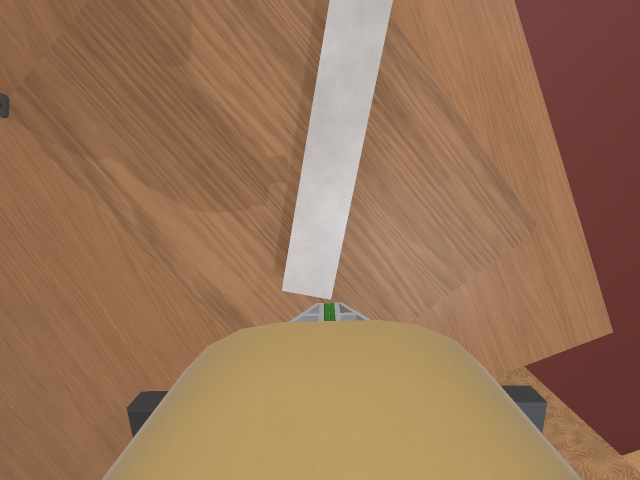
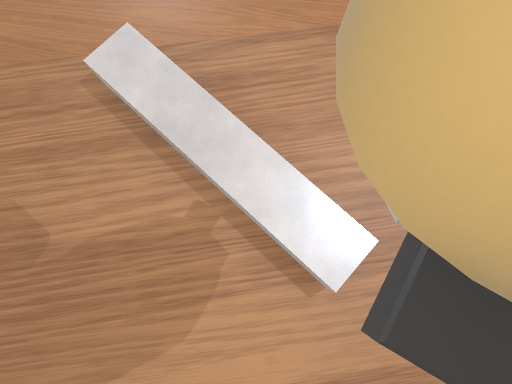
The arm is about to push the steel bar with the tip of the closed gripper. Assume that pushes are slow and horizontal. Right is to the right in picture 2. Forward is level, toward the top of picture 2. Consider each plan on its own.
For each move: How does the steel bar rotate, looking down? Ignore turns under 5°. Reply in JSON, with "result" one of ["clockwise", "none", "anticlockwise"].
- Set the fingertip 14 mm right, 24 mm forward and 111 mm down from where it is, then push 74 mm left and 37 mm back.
{"result": "clockwise"}
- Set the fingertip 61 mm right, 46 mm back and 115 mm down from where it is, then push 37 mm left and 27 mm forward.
{"result": "none"}
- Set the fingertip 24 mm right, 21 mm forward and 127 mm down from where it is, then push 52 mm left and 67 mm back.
{"result": "clockwise"}
